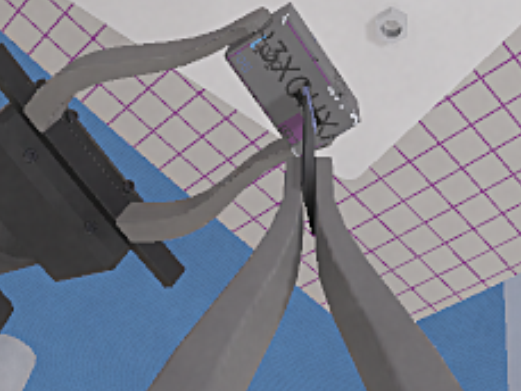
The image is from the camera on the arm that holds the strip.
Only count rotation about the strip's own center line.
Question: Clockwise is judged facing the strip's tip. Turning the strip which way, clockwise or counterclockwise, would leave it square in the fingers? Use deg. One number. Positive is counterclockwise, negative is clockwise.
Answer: 11
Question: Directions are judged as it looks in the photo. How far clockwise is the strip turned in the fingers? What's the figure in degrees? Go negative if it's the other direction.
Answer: -11
